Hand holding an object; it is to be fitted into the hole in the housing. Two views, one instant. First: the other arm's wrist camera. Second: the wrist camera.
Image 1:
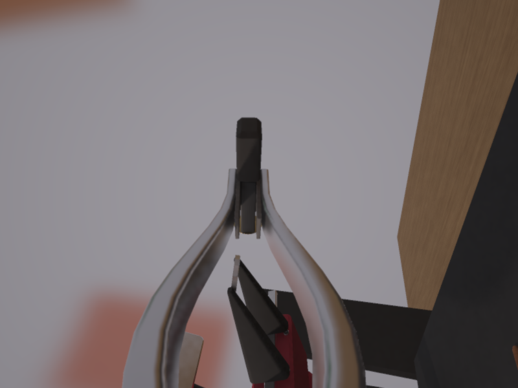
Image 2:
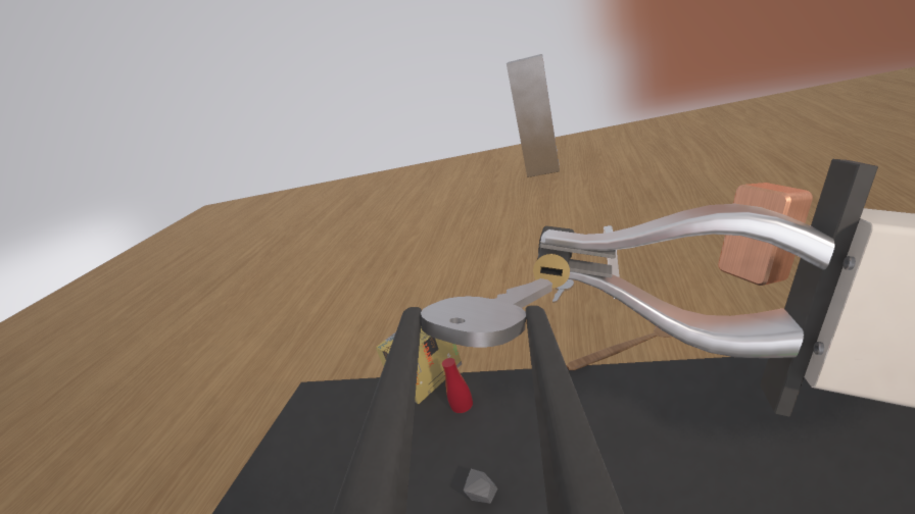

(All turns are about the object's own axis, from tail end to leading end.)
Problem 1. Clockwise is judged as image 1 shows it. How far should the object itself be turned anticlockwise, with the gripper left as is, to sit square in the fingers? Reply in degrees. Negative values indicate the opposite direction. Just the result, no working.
-3

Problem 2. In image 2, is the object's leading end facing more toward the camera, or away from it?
Away

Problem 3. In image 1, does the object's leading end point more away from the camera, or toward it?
Toward

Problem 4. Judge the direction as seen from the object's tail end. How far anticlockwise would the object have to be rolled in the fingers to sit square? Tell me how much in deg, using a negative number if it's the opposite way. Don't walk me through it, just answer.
3

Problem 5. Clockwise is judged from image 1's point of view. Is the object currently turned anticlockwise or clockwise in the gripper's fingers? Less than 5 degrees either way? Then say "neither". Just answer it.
neither
